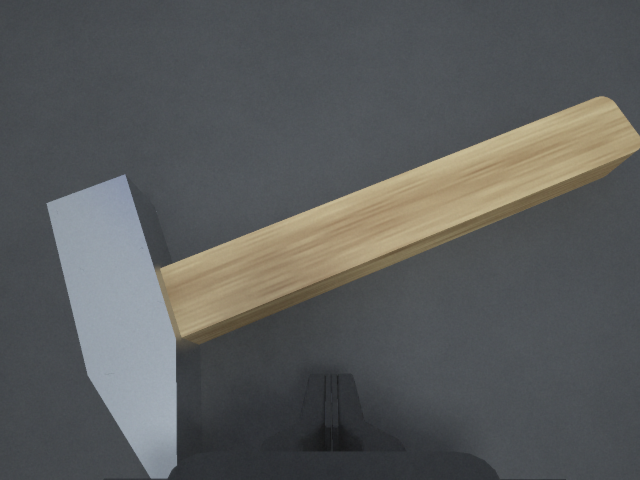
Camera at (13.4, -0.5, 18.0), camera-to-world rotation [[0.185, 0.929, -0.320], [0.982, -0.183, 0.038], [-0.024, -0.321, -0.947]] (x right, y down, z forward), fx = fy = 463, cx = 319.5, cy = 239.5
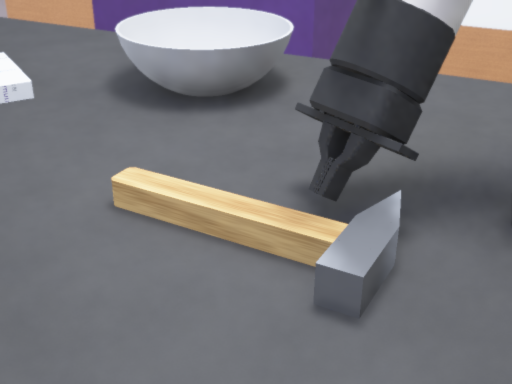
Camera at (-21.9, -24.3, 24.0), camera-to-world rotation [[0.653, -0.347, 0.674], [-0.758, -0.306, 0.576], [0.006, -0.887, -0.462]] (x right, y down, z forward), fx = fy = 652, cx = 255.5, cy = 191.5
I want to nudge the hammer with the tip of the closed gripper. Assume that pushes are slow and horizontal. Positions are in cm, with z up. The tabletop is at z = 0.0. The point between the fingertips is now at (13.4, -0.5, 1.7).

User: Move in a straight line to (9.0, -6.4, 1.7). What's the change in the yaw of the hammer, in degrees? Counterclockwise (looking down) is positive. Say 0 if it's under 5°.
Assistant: 0
